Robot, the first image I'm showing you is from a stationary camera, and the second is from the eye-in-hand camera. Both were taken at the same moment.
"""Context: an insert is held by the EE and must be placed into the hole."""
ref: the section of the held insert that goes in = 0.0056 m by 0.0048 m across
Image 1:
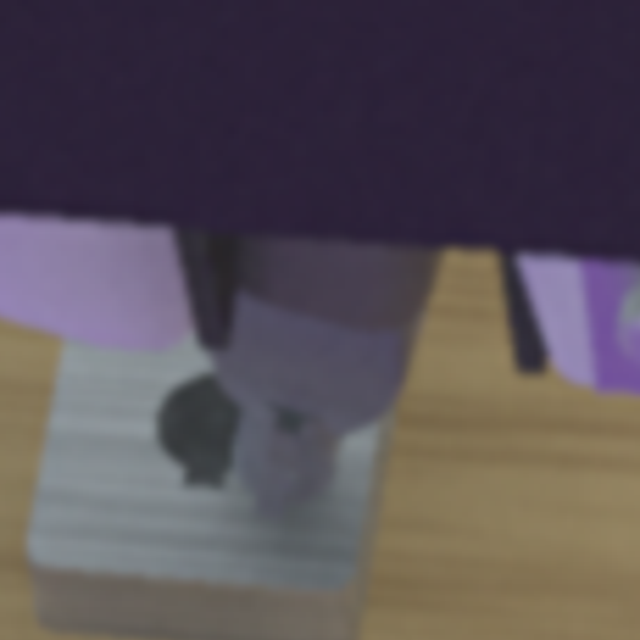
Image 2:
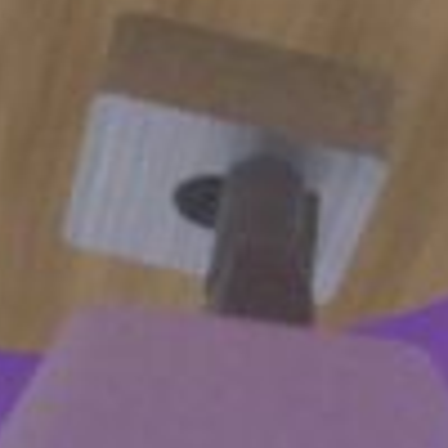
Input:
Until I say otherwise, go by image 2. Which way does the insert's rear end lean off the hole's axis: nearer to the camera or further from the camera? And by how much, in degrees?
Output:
nearer, 9°
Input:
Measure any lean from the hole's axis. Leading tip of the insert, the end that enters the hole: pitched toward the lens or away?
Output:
Away
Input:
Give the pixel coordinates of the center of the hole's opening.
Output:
(219, 204)
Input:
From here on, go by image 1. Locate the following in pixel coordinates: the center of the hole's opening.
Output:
(213, 422)
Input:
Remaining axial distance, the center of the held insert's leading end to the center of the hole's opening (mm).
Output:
1 mm
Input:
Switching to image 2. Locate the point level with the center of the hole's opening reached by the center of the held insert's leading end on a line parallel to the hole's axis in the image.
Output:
(267, 176)
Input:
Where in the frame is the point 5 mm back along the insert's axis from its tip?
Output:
(256, 249)
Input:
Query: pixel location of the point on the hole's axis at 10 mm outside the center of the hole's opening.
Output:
(188, 354)
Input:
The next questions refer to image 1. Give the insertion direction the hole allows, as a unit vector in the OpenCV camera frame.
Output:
[-0.03, 0.60, 0.80]
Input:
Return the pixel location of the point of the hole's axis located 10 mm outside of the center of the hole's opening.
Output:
(202, 308)
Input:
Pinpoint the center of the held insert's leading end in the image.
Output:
(284, 462)
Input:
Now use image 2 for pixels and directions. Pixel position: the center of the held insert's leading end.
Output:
(265, 184)
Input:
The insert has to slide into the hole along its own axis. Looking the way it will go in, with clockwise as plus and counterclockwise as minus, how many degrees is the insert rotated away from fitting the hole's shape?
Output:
+7°
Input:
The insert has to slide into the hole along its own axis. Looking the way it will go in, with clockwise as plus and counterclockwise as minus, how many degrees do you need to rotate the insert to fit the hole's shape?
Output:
-7°
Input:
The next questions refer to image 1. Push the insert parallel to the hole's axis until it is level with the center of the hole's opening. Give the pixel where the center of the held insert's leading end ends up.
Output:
(284, 468)
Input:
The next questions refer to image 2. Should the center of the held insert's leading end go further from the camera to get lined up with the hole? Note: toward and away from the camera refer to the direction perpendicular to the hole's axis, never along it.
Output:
yes
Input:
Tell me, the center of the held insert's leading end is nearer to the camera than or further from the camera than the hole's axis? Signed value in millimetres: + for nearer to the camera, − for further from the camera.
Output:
+3
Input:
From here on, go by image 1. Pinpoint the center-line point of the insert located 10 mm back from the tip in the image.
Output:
(309, 355)
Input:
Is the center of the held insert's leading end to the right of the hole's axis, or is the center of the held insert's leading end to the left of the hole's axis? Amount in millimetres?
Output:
right, 3 mm
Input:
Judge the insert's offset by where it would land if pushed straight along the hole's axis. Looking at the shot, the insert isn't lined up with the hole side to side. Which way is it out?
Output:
Right
